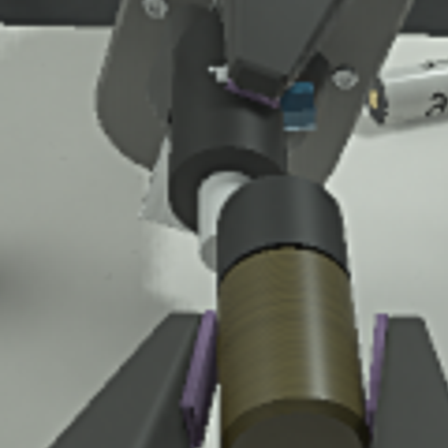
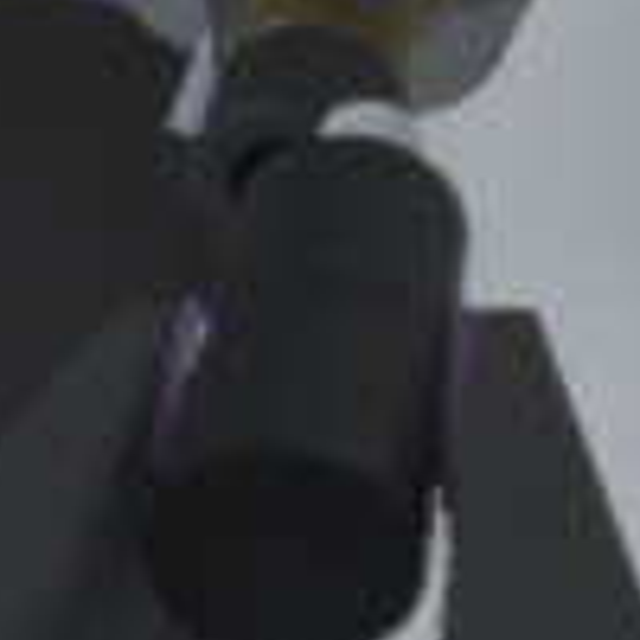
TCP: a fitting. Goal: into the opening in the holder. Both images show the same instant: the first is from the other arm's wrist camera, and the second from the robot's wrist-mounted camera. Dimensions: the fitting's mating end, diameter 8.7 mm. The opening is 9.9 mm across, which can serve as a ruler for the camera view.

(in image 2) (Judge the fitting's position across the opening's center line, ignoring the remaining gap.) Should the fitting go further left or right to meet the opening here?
left
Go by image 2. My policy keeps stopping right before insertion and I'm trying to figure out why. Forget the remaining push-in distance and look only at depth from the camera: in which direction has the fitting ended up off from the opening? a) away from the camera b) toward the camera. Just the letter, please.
b
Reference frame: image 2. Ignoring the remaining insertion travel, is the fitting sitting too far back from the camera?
No.
